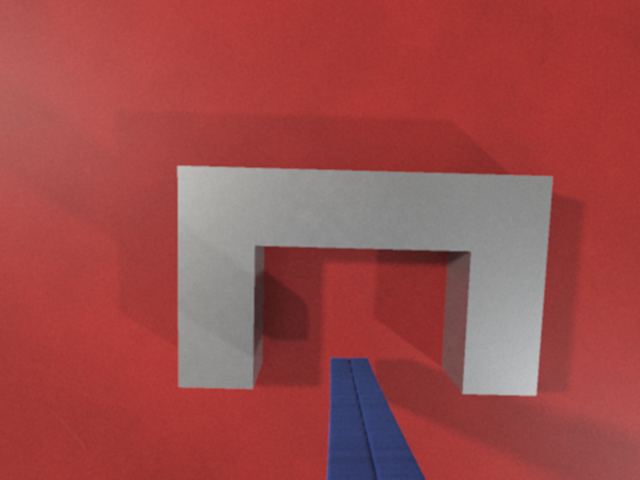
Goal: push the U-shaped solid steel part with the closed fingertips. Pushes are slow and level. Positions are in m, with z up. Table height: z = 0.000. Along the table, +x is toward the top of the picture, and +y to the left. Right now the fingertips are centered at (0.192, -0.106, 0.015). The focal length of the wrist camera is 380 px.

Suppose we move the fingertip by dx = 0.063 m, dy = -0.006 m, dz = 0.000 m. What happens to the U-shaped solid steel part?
It slides along with almost no turn.

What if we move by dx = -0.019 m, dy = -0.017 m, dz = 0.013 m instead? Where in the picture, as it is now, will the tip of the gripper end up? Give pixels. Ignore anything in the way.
(404, 452)

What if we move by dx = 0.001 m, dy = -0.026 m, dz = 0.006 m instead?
(426, 380)

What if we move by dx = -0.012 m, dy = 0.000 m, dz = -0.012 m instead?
(345, 393)

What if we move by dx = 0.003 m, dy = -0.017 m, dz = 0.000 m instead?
(398, 369)
